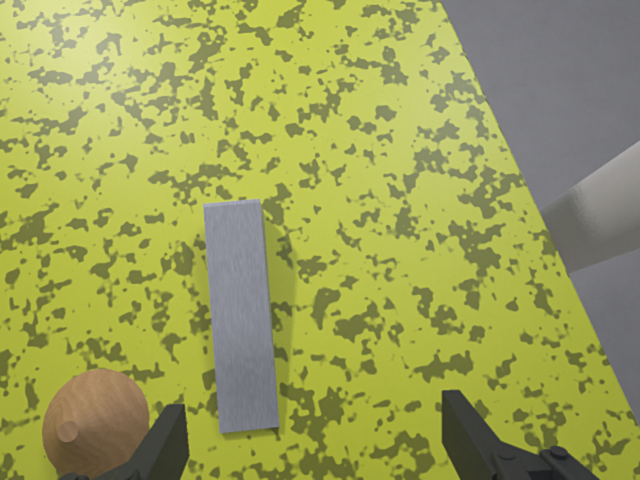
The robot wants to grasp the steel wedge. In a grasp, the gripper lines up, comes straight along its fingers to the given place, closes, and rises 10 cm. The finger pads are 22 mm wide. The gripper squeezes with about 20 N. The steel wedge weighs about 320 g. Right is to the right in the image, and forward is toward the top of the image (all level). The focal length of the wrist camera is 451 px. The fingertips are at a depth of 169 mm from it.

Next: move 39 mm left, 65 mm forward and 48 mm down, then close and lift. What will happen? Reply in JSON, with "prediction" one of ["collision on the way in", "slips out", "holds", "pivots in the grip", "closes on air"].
{"prediction": "holds"}
